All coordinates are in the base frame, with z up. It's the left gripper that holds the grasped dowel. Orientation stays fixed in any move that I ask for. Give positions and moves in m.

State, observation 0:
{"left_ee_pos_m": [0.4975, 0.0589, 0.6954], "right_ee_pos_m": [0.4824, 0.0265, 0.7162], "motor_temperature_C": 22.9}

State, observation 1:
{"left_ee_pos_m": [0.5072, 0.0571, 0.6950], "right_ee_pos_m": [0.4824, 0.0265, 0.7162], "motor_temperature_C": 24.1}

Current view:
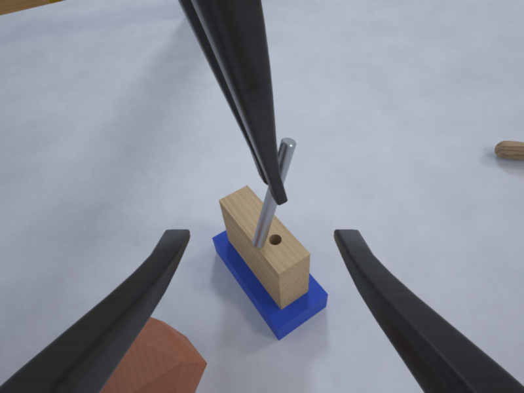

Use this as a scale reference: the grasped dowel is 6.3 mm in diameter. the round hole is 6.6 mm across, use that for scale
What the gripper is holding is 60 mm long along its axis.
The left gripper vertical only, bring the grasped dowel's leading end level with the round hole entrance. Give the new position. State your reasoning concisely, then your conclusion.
Now at [0.5072, 0.0571, 0.6950]
Move by [0.0000, 0.0000, -0.0016]
x: 0.5072 + 0.0000 = 0.5072
y: 0.0571 + 0.0000 = 0.0571
z: 0.6950 - 0.0016 = 0.6934
=> [0.5072, 0.0571, 0.6934]
